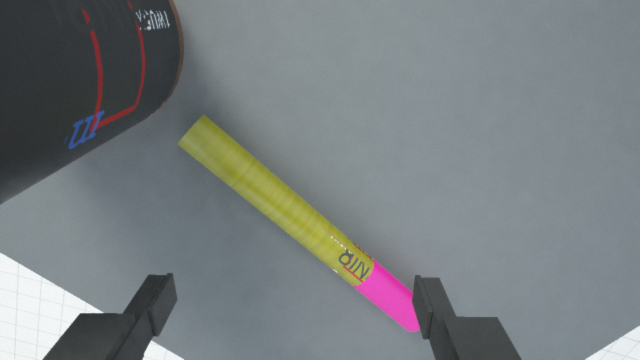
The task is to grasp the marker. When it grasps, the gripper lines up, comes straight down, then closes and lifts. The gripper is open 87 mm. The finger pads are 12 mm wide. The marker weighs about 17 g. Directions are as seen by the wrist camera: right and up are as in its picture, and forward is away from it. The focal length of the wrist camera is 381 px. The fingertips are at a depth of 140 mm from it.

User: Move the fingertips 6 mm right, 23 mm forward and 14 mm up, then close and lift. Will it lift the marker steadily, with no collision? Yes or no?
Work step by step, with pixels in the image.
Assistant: Open fingertips: (210, 238) and (413, 240)
Their height above the table: 18 mm
Way in: clear.
Between the pads: nothing. They close 2 mm short of it.
Answer: No
